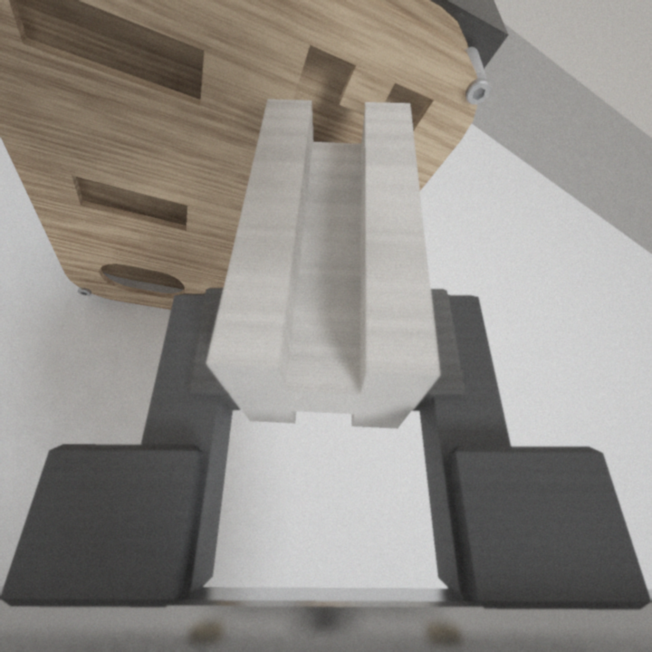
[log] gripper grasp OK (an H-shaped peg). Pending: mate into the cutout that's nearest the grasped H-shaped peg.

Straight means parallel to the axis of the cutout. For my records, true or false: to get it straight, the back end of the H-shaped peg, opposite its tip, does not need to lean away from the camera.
False

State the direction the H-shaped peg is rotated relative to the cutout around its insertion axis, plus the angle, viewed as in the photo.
counterclockwise, 21°

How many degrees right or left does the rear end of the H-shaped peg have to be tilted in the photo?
3° right.

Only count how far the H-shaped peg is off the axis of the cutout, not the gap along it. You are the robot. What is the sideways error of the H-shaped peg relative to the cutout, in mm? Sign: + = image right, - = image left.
-2.9 mm

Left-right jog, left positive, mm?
-2.9 mm
